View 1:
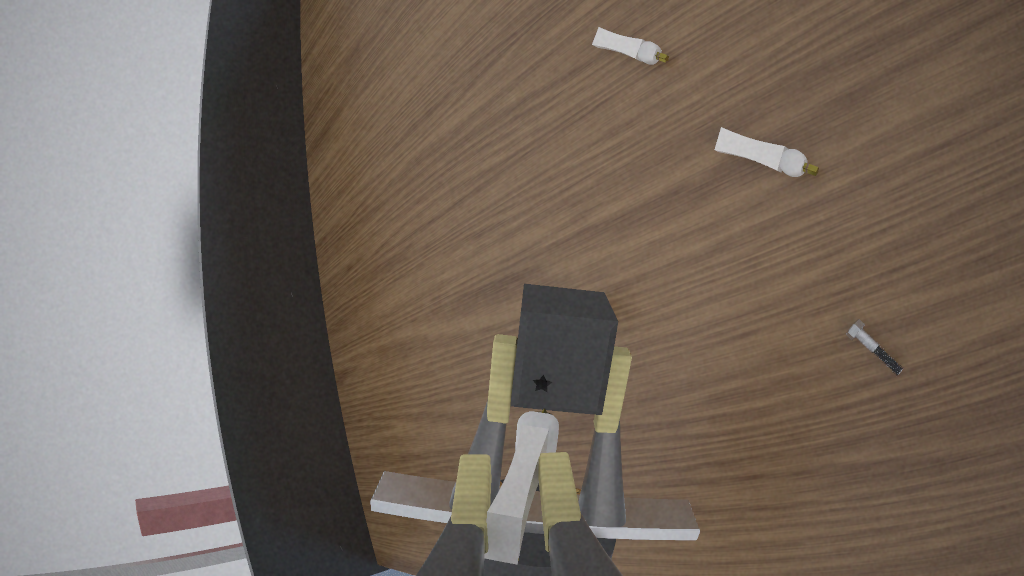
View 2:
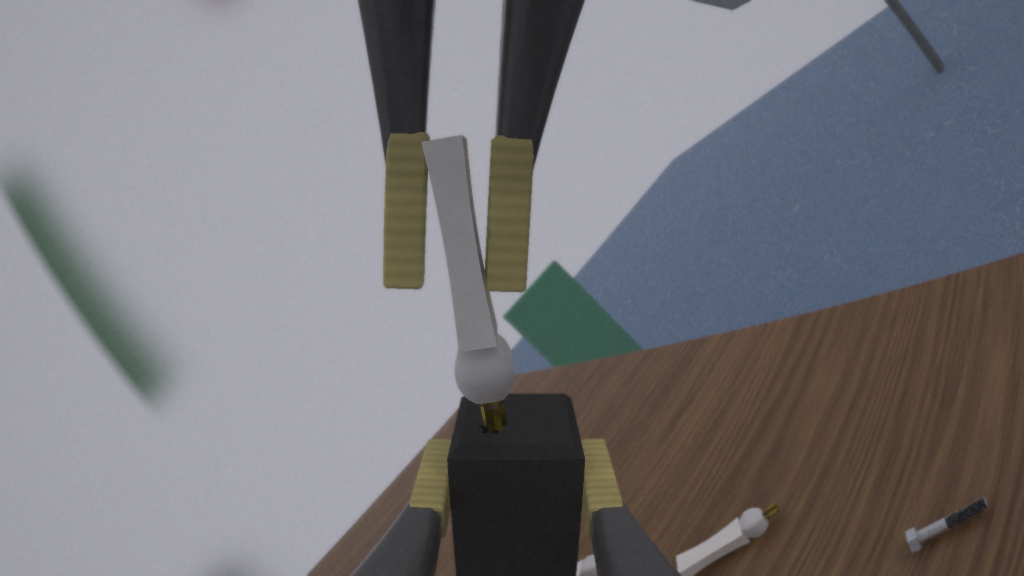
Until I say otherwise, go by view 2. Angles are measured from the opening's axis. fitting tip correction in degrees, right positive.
-9
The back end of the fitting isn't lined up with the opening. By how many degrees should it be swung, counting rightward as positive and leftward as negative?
+9°
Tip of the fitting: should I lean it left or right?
Left.
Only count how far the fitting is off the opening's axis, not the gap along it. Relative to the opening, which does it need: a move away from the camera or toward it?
away
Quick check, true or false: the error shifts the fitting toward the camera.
True
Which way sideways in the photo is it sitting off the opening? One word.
right
